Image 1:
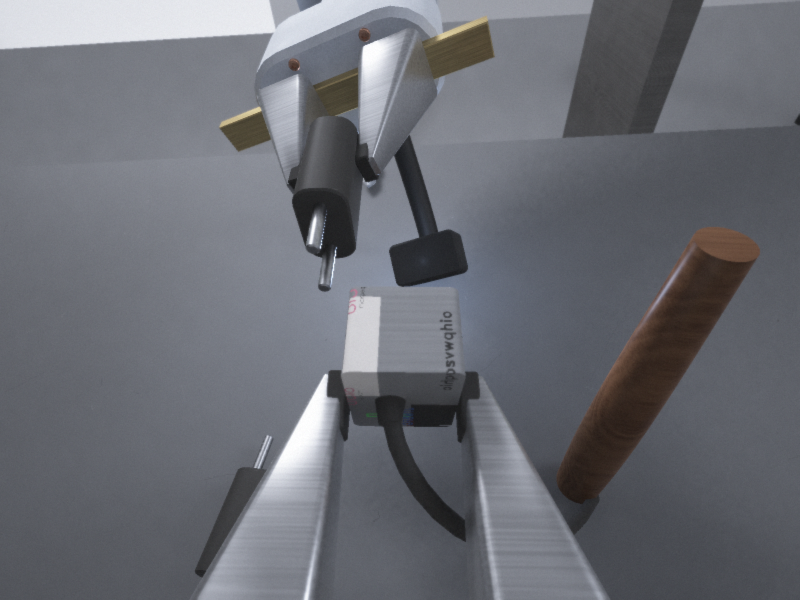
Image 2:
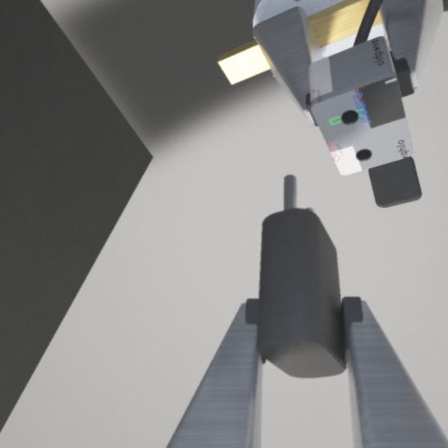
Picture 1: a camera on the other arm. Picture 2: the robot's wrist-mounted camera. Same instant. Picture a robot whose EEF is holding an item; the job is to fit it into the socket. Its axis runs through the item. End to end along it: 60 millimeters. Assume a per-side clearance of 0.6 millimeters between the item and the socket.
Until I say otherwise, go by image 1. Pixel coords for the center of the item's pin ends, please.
(318, 270)
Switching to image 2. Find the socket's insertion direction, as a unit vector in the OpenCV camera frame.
[0.00, -0.81, 0.59]
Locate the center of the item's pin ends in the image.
(299, 194)
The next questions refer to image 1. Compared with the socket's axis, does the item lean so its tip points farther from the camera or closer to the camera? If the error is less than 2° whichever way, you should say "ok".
ok
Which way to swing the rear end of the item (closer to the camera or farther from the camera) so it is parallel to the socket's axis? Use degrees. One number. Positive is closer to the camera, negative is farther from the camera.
0.0
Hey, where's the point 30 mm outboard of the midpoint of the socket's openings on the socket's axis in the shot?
(394, 246)
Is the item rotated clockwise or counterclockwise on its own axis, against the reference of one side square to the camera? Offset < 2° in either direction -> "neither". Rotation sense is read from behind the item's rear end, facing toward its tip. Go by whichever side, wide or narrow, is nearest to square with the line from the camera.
Clockwise
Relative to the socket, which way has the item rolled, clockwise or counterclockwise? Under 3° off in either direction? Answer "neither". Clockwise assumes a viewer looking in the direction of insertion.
neither
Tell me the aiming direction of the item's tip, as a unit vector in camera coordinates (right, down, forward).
[-0.01, 0.82, -0.58]
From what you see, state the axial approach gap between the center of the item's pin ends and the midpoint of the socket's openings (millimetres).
17 mm
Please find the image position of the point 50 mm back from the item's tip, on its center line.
(335, 169)
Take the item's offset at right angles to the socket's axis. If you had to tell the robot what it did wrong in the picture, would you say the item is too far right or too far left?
I'd say it's too far left.
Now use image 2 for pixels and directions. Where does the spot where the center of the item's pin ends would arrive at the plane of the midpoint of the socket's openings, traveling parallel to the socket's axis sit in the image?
(299, 160)
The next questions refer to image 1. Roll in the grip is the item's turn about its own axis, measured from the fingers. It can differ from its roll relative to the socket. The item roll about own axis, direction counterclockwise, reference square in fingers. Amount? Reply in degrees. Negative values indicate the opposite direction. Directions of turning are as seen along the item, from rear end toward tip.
19.2
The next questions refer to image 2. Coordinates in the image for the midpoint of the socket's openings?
(357, 137)
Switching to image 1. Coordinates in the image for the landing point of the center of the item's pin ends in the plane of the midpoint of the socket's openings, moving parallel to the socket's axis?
(311, 317)
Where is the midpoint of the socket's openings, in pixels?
(392, 322)
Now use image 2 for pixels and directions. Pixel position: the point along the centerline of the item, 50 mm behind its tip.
(303, 328)
